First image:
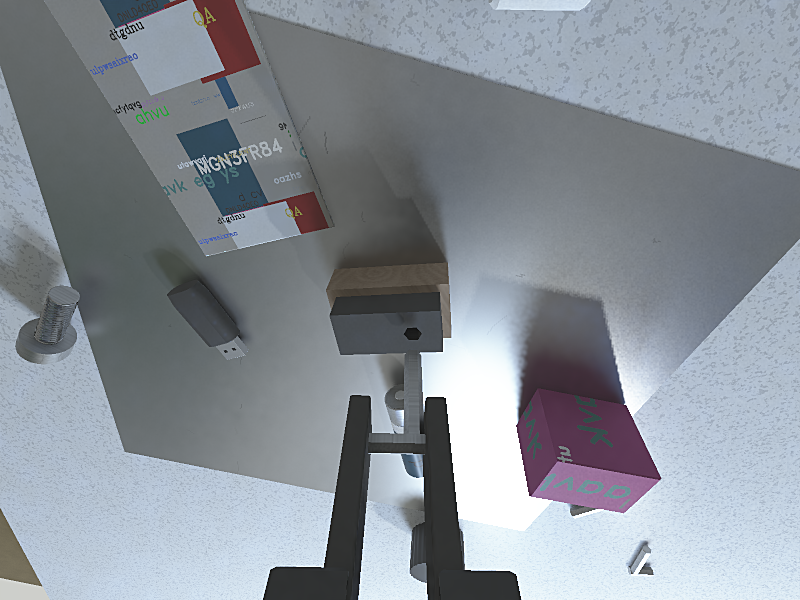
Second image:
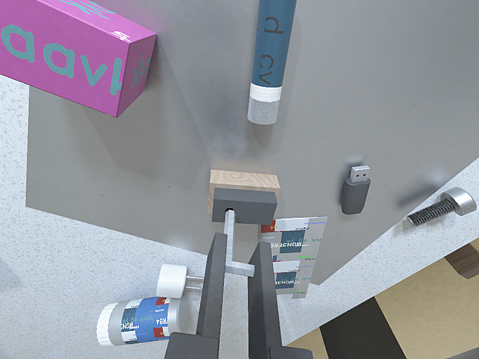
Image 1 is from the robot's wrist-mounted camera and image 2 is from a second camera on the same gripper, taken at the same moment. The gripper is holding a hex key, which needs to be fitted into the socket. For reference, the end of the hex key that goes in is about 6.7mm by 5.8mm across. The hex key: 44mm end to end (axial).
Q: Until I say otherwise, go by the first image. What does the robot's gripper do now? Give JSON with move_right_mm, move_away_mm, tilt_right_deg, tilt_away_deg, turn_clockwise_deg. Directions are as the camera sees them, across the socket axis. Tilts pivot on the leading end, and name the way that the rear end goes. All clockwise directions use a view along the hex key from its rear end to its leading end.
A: {"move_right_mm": -0.7, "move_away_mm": -5.1, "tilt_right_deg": -4, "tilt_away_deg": 1, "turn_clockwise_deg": -8}
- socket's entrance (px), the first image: (412, 333)
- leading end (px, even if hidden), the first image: (412, 354)
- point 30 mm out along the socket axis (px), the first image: (407, 391)
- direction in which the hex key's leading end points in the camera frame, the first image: [0.01, -0.57, 0.82]
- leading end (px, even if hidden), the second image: (230, 212)
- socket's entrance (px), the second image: (229, 211)
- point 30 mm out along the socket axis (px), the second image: (230, 246)
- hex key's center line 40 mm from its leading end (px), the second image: (227, 265)
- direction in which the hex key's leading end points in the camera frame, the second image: [0.01, -0.57, 0.82]
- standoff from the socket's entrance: 6.6 mm
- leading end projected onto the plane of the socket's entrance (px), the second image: (230, 206)
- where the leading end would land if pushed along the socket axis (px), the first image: (413, 343)
